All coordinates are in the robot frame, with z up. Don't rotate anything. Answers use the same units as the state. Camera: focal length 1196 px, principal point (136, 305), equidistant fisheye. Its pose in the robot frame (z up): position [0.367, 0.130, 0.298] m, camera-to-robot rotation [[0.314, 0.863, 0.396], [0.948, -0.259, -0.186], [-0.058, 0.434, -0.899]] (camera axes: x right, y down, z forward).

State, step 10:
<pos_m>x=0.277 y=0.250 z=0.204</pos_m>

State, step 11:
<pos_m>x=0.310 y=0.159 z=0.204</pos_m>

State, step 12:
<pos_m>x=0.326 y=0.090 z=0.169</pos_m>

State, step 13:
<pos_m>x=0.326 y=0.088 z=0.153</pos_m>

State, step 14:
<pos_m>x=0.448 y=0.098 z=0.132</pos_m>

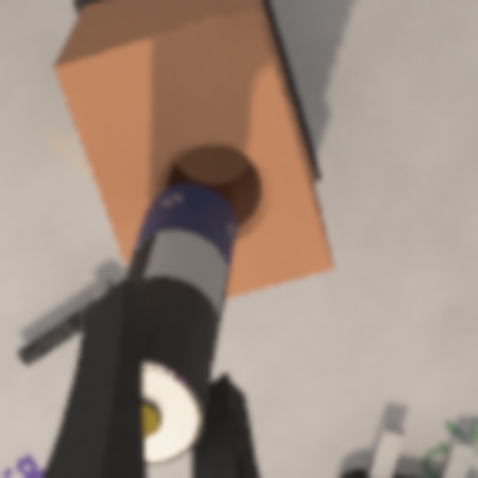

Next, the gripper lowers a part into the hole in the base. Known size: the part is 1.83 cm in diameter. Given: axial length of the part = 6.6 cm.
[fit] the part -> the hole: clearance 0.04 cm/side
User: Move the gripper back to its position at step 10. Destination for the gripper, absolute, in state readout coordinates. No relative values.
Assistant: x=0.277 y=0.250 z=0.204
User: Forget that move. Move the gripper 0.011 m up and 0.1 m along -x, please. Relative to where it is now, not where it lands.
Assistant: x=-0.100 y=0.000 z=0.011
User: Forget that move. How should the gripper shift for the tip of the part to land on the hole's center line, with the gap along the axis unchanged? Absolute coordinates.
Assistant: x=0.445 y=0.104 z=0.132
